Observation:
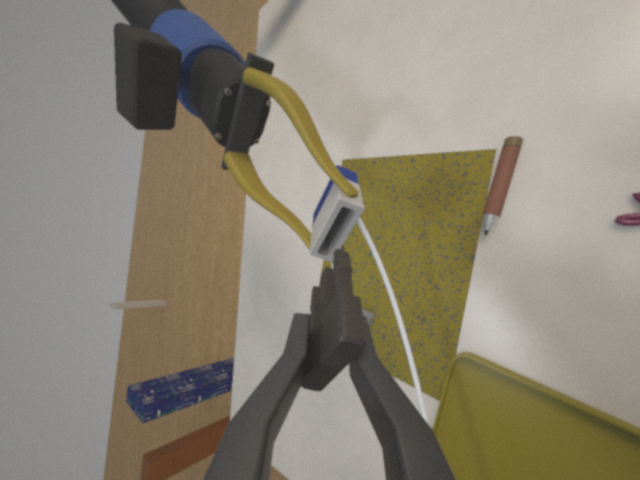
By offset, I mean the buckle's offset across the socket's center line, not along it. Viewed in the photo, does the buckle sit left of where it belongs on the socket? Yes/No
Yes

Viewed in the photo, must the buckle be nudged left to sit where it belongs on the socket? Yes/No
No

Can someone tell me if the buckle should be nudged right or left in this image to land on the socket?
It should be nudged right.

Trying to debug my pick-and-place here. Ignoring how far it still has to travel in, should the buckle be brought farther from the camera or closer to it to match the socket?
Closer

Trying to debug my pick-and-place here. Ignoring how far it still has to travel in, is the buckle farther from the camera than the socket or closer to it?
Farther

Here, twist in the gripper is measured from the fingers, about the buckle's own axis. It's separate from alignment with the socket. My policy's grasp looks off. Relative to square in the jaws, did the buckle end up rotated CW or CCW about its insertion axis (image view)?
CW

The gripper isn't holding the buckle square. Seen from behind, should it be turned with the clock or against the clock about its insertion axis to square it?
It should be turned against the clock.
